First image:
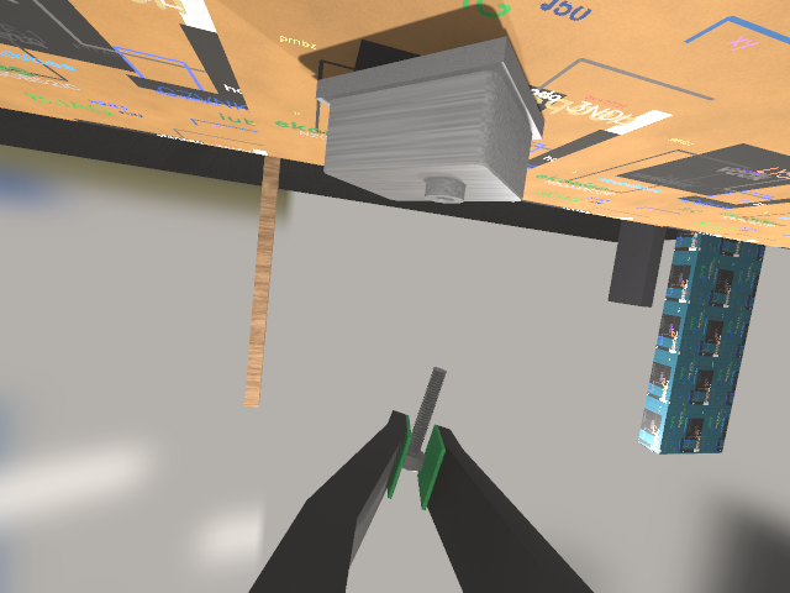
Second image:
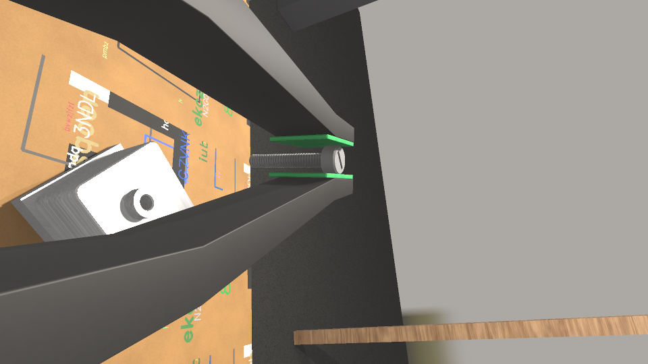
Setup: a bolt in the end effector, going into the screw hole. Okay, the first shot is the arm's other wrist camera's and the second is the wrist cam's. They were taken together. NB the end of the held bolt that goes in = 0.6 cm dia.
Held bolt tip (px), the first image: (440, 369)
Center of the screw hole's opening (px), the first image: (444, 199)
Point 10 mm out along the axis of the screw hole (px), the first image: (440, 224)
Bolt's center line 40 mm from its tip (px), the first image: (409, 461)
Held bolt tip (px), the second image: (252, 161)
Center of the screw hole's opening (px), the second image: (147, 202)
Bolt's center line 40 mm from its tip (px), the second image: (336, 160)
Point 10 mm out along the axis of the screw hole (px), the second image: (161, 199)
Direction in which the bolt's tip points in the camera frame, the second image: [-0.90, -0.02, 0.43]
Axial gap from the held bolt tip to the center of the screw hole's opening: 69.2 mm
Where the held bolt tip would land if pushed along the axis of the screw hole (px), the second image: (136, 189)
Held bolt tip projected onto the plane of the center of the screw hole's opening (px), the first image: (463, 198)
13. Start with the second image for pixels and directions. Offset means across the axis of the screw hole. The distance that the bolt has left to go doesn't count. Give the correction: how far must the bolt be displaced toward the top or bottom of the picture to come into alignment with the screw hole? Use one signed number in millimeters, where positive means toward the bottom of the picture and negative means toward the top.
+7.7 mm
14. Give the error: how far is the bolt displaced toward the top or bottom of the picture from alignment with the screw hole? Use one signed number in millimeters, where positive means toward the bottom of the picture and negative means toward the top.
-7.7 mm
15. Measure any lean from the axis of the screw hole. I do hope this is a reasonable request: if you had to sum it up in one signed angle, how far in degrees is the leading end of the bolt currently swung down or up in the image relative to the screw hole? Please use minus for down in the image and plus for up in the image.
+11°
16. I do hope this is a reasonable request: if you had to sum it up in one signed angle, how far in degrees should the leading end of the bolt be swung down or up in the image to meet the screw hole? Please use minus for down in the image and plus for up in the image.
-11°
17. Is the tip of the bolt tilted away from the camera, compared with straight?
Yes
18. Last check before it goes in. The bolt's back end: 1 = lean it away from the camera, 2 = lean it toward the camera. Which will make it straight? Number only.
1
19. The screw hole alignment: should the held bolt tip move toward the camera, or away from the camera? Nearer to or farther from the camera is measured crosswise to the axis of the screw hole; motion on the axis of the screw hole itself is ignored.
Away
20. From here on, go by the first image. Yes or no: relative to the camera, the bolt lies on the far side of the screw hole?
No
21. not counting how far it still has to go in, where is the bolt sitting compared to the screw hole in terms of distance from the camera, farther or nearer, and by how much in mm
nearer, 4.7 mm
